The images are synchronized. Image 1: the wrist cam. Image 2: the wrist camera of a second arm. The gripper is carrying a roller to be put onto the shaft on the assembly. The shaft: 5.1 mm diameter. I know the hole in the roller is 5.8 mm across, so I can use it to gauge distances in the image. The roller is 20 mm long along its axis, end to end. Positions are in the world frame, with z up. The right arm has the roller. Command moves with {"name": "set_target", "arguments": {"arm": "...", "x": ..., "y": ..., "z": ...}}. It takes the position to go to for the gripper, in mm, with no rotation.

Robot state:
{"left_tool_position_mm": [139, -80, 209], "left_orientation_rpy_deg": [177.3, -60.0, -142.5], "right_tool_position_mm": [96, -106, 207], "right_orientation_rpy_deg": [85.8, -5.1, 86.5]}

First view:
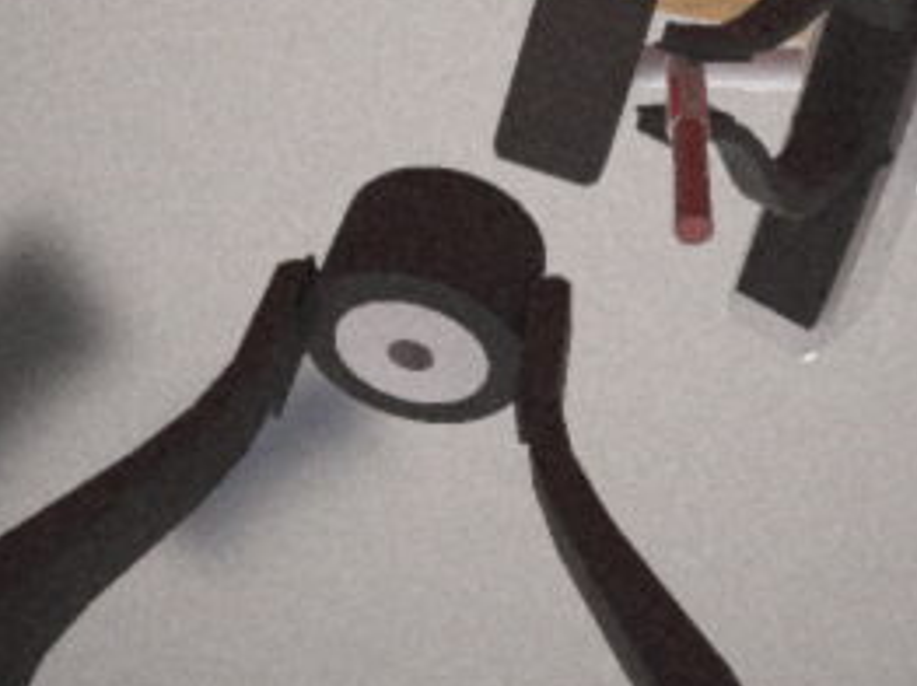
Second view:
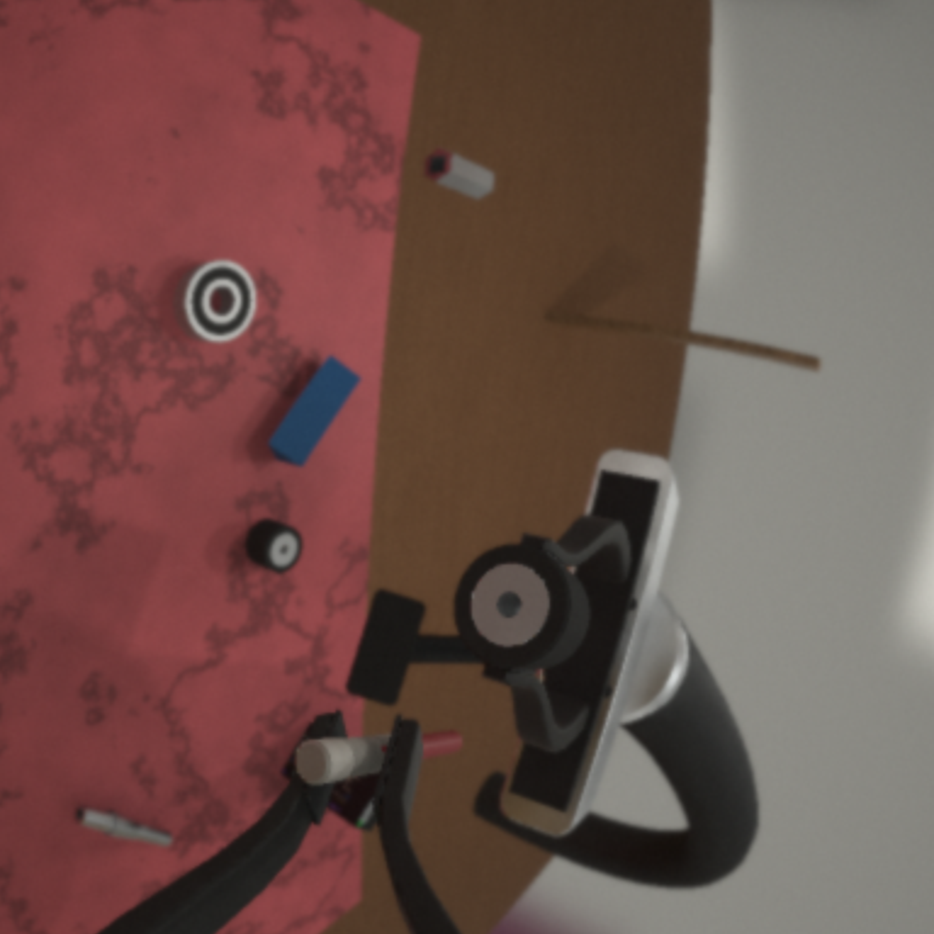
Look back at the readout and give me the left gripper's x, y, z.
[139, -80, 209]
